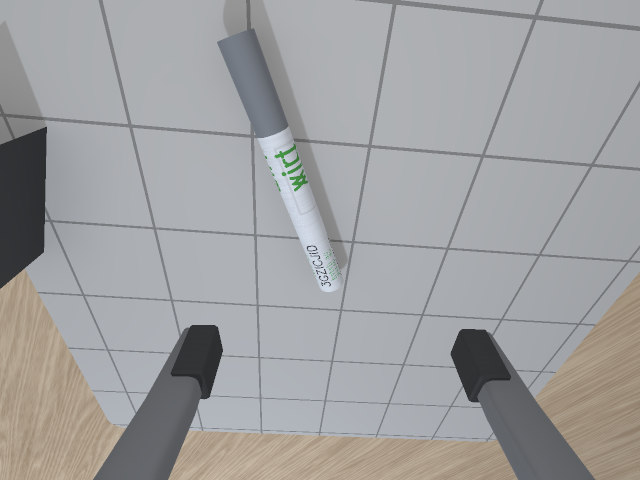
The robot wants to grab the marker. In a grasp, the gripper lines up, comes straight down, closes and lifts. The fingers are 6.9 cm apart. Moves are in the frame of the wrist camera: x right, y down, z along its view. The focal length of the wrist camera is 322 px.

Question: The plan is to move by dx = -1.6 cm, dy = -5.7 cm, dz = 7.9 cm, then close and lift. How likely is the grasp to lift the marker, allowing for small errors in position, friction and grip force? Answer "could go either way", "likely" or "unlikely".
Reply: likely

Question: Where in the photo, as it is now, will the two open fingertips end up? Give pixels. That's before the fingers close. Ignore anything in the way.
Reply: (235, 186) and (363, 189)
